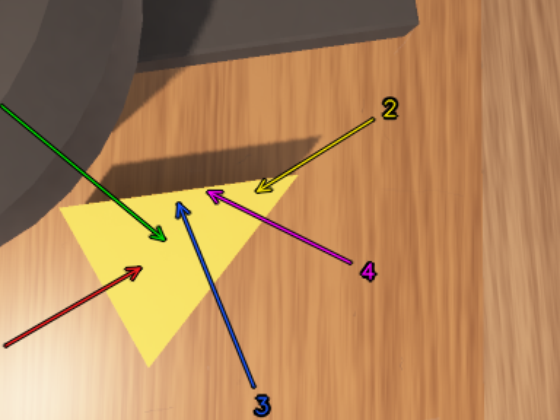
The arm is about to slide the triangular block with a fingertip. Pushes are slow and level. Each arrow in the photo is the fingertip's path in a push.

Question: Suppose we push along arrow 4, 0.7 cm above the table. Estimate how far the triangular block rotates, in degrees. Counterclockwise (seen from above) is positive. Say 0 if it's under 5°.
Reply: 39

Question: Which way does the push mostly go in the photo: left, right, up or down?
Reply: left
